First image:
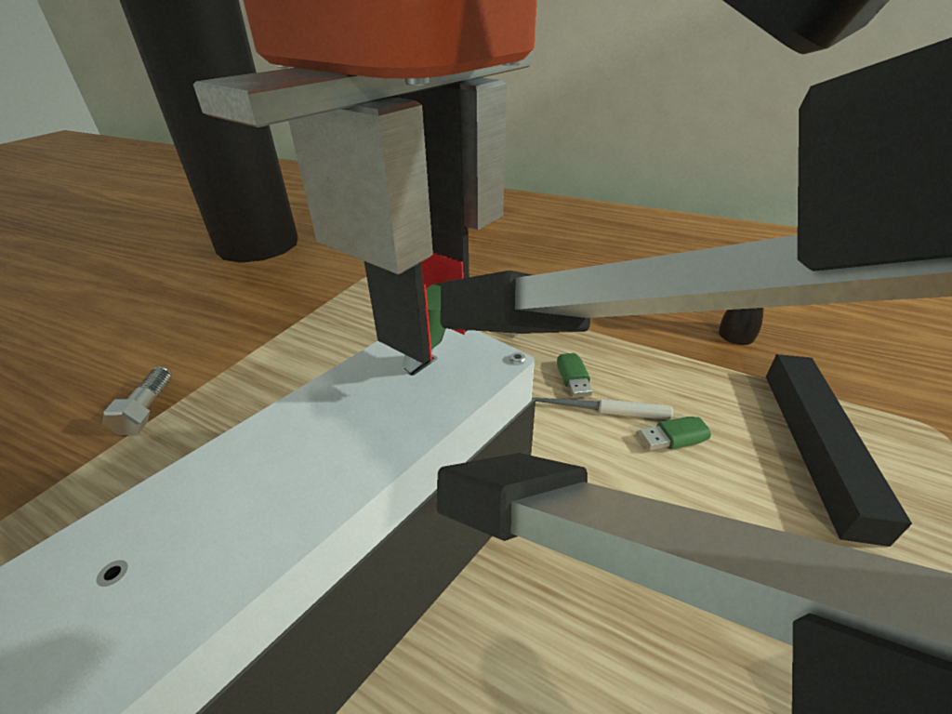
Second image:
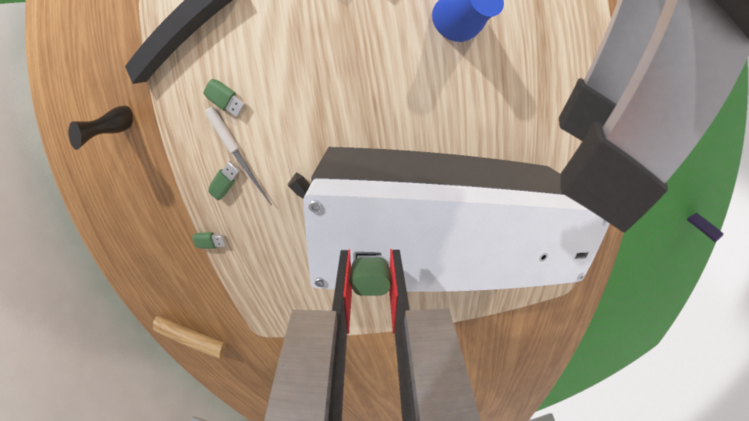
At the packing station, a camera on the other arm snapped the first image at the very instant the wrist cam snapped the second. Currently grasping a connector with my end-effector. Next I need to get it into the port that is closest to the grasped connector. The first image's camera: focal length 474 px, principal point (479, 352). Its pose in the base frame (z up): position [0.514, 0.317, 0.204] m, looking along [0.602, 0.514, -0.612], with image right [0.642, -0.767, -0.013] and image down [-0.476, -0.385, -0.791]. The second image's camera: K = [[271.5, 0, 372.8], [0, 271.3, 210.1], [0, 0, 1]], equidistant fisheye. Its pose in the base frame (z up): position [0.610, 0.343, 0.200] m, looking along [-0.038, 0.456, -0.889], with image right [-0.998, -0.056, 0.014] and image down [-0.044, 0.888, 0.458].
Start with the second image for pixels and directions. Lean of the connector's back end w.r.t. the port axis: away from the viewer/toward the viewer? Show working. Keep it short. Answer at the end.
If it were straight, the connector would be seen about 38° from end-on
It's seen about 16° from end-on
Its back end leans 38 - 16 = 22° toward the viewer, so its tip points away from the viewer
Answer: toward
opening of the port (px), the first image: (419, 363)
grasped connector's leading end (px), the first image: (416, 361)
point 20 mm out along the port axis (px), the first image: (414, 320)
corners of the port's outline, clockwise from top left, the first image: (403, 368), (426, 353), (435, 358), (412, 374)
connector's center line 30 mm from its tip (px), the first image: (432, 308)
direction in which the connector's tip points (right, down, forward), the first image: [-0.27, 0.60, 0.76]
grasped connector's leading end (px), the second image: (369, 259)
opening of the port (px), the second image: (367, 257)
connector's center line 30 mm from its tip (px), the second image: (370, 280)
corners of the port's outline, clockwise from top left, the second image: (355, 252), (379, 253), (378, 261), (355, 260)
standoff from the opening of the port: 1.9 mm
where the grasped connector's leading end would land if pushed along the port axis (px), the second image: (369, 257)
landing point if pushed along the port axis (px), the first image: (417, 364)

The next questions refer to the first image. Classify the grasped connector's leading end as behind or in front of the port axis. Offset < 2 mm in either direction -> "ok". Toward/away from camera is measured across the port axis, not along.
ok
